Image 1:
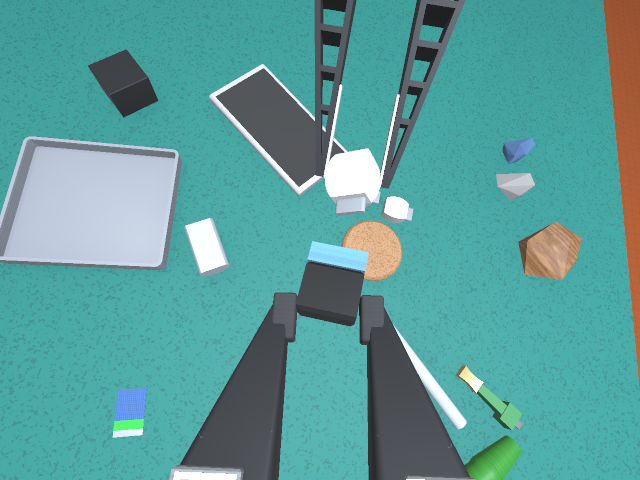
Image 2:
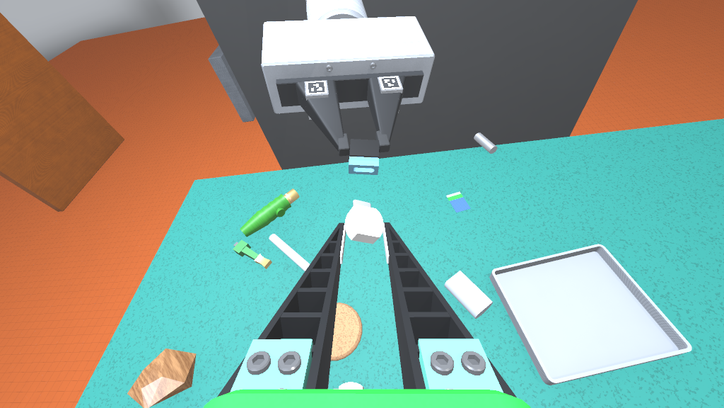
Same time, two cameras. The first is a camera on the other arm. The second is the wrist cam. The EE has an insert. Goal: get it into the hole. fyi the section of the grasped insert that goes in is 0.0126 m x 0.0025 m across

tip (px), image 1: (349, 213)
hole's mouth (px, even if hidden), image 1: (339, 252)
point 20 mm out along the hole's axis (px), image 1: (350, 205)
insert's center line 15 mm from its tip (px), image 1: (352, 180)
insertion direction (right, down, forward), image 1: [-0.22, 0.87, -0.44]
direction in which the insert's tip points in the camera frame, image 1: [-0.11, 0.93, -0.36]
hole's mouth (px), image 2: (363, 170)
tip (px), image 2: (361, 202)
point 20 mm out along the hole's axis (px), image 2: (362, 195)
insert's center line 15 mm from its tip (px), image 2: (363, 221)
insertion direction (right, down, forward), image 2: [0.03, -0.85, 0.53]
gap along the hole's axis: 21 mm
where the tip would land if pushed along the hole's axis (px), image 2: (362, 176)
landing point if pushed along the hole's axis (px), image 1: (339, 260)
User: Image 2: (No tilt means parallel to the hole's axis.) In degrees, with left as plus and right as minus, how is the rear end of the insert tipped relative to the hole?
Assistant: -6°
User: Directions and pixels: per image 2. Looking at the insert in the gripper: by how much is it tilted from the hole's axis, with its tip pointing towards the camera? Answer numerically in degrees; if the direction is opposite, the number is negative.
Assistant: -5
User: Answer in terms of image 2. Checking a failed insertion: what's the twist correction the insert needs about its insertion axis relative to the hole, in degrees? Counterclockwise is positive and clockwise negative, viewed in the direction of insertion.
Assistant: 24°
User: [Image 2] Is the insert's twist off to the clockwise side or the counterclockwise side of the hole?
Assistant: clockwise
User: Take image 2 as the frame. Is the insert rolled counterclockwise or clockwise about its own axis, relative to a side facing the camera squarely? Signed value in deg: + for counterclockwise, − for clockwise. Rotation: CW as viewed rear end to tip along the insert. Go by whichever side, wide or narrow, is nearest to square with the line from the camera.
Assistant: -30
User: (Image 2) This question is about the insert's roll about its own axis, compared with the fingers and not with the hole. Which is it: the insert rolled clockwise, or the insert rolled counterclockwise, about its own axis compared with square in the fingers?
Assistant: clockwise
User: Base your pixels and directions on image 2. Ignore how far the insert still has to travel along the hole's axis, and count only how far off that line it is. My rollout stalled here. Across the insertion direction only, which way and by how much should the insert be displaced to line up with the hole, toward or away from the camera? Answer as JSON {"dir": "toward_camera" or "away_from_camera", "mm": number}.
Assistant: {"dir": "toward_camera", "mm": 7}
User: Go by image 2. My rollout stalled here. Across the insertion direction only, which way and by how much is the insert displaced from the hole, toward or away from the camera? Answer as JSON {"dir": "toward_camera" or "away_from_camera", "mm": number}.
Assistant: {"dir": "away_from_camera", "mm": 7}
